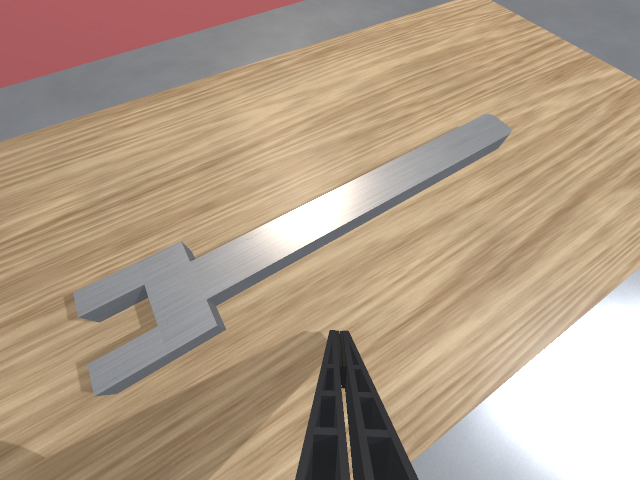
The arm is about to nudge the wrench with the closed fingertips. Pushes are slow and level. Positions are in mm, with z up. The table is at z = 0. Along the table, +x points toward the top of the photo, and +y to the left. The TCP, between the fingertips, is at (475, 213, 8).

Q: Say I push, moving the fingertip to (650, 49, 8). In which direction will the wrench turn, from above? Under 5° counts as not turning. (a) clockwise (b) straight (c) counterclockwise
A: b

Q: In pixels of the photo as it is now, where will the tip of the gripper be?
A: (541, 102)
